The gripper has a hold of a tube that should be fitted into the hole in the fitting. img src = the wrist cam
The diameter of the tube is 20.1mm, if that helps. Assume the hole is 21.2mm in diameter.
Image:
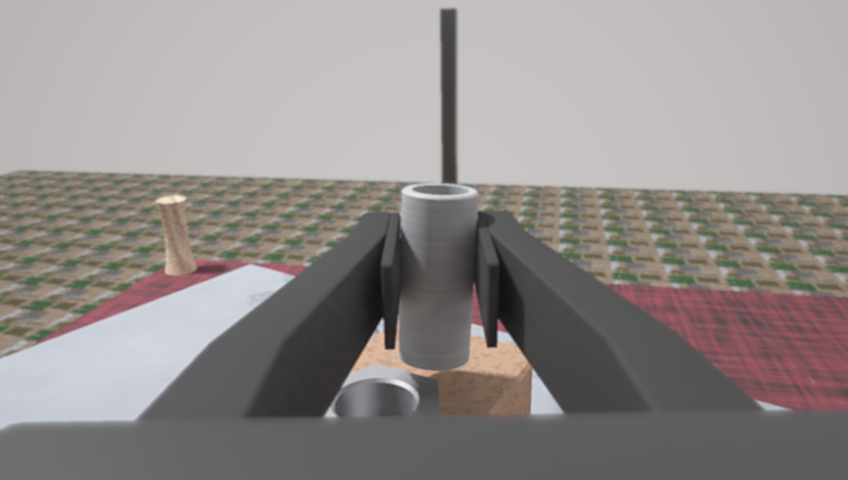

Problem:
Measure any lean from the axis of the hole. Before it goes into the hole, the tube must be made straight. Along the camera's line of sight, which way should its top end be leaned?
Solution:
Toward the camera
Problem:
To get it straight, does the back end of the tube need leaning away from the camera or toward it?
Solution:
Toward the camera
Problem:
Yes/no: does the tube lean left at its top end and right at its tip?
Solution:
no
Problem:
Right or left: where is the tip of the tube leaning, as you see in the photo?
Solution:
left
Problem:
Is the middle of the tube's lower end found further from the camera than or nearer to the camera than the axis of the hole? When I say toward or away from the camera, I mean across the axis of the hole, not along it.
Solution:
further
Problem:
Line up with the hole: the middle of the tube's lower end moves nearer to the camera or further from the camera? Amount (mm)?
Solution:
nearer, 14.9 mm
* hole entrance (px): x=375, y=400
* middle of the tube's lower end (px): x=433, y=354
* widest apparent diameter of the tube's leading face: 71 px
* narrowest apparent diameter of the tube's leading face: 30 px
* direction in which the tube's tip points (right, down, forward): [-0.03, 0.97, 0.26]
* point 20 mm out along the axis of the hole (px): x=371, y=330
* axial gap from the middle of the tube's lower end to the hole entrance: 4.7 mm
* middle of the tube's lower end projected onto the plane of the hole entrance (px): x=434, y=369
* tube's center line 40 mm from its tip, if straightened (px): x=431, y=217
